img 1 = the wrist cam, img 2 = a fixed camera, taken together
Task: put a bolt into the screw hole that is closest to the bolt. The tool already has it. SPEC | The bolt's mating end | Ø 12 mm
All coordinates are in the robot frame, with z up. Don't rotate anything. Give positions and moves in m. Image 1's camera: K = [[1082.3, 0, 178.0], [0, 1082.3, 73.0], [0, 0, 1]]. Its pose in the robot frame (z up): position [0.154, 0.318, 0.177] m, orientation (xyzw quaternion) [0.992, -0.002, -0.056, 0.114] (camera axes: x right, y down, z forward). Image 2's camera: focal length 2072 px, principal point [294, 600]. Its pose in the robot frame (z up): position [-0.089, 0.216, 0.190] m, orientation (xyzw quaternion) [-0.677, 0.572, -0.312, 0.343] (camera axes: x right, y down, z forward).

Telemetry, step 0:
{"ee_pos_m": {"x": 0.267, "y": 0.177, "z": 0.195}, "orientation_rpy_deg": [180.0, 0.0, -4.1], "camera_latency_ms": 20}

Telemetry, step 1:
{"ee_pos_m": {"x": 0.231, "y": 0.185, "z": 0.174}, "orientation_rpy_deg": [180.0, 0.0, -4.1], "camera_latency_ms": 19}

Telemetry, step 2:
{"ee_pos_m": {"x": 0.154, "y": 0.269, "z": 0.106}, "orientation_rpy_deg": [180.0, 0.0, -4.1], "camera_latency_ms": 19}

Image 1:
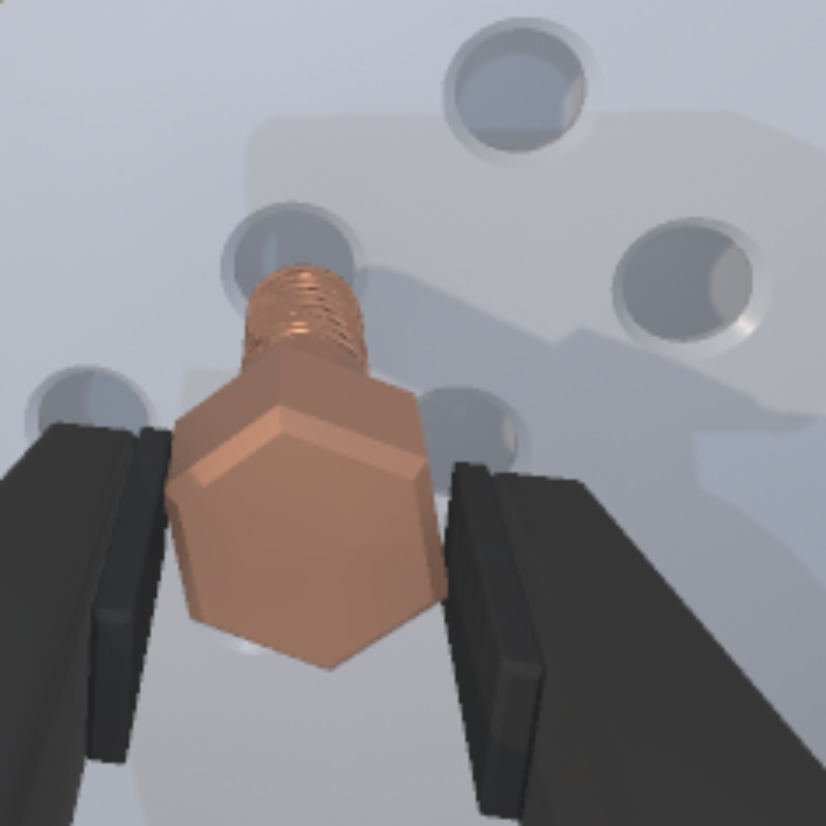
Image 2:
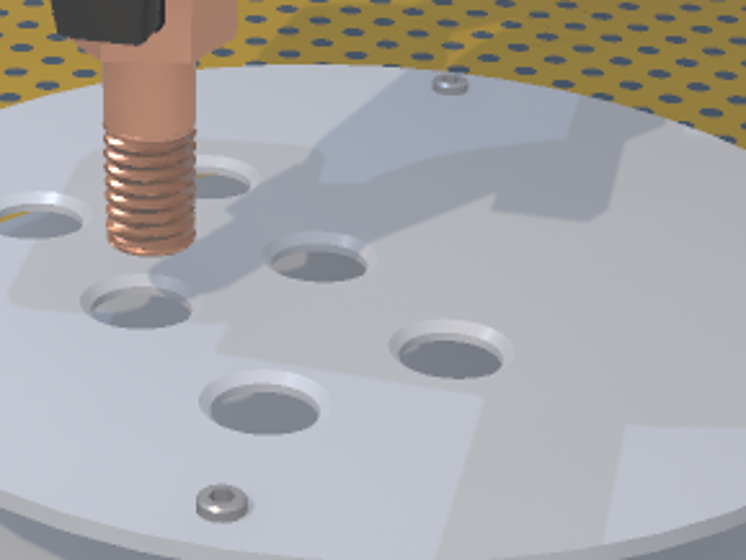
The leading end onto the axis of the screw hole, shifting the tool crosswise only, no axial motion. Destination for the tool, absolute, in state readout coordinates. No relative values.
{"x": 0.153, "y": 0.270, "z": 0.106}
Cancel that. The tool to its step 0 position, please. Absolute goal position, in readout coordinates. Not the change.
{"x": 0.267, "y": 0.177, "z": 0.195}
